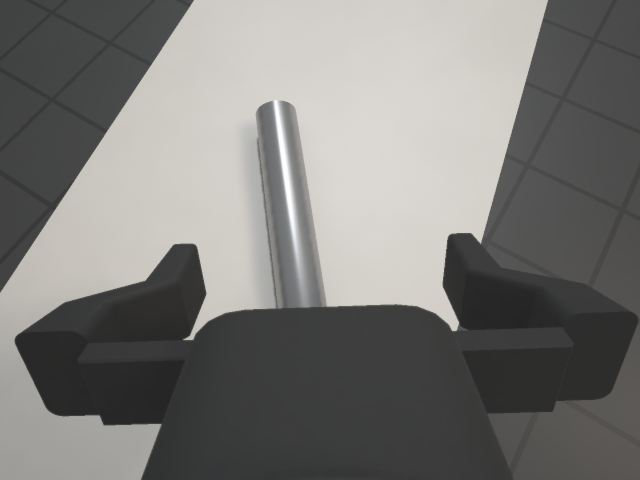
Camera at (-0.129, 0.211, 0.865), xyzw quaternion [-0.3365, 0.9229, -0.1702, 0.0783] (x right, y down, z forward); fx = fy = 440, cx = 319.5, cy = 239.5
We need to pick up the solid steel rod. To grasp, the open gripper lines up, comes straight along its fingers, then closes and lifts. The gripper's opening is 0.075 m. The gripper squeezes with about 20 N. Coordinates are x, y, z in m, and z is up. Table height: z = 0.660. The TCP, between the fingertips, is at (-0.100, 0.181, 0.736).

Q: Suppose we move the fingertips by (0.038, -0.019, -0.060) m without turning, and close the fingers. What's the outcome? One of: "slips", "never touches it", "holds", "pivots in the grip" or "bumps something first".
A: holds

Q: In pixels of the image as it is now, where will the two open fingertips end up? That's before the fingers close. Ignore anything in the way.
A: (210, 230) and (369, 223)

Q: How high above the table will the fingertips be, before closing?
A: 0.016 m
